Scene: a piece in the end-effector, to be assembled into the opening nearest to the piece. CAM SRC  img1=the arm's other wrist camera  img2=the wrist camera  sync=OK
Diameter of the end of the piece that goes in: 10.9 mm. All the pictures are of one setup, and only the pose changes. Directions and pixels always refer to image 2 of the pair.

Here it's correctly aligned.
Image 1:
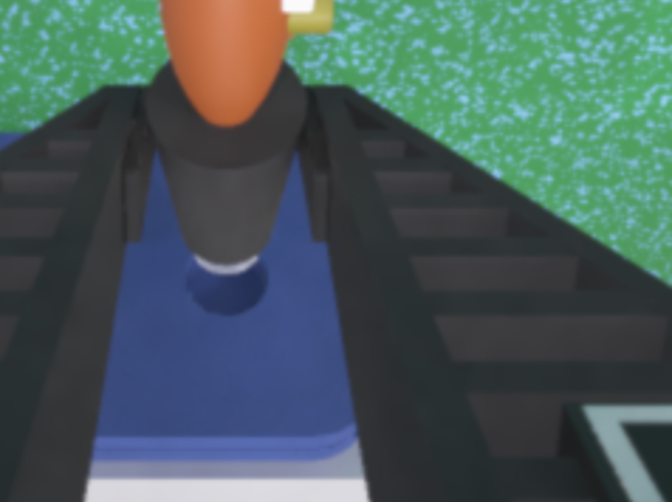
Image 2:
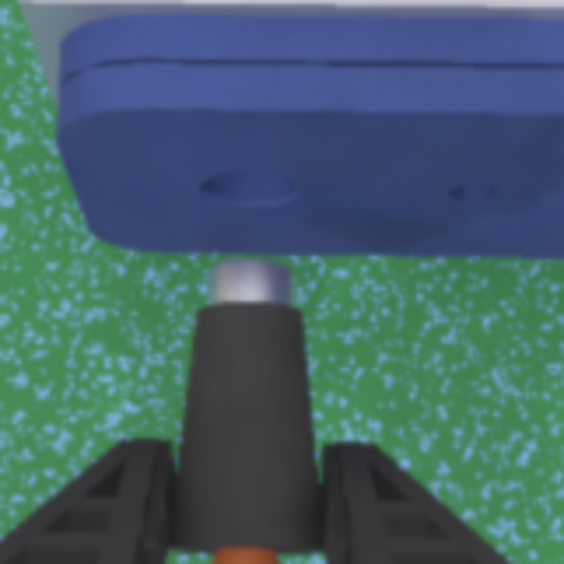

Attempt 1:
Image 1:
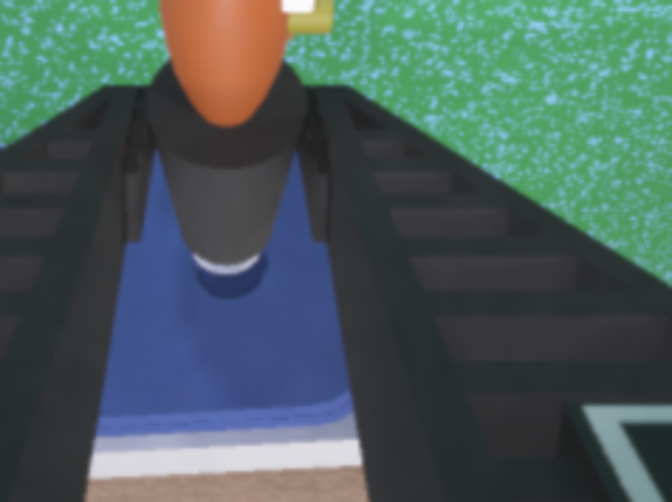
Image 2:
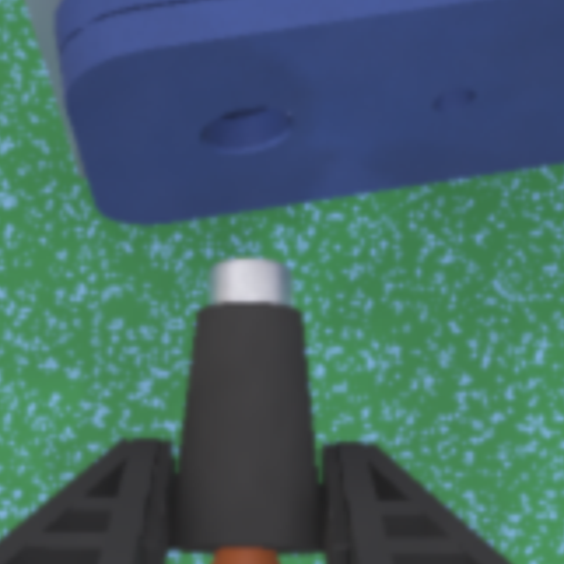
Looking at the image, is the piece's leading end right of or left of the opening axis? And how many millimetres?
Left, 3 mm

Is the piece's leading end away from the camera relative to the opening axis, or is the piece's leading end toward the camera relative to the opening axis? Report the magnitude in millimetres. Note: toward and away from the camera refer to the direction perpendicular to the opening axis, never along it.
Toward, 7 mm

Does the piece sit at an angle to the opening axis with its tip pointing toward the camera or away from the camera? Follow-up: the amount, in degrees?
Toward, 3°

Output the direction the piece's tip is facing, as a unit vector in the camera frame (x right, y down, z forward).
[0.02, -0.99, 0.14]
